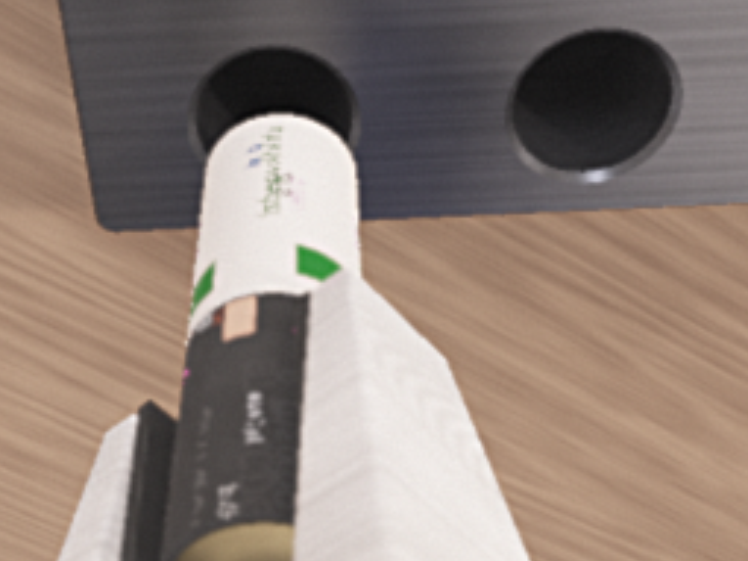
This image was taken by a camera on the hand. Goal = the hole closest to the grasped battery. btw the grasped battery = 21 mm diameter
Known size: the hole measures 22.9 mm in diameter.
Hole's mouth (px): [273, 124]
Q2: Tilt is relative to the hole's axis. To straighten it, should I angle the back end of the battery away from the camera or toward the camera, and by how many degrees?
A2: Toward the camera, 2 degrees
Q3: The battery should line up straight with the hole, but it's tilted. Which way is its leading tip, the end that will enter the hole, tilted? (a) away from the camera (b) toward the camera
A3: b
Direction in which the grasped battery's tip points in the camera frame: [0.03, -0.63, 0.78]
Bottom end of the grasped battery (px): [280, 178]
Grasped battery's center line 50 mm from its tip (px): [272, 437]
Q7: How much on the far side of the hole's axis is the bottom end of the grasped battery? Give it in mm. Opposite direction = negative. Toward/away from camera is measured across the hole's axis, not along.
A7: 3.9
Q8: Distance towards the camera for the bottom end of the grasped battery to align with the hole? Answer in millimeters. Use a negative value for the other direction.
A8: 3.9
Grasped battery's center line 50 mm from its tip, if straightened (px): [281, 425]
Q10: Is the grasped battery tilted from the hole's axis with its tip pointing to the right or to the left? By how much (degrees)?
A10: Right, 1 degree
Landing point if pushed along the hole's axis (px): [280, 147]
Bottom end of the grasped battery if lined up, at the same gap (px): [273, 154]
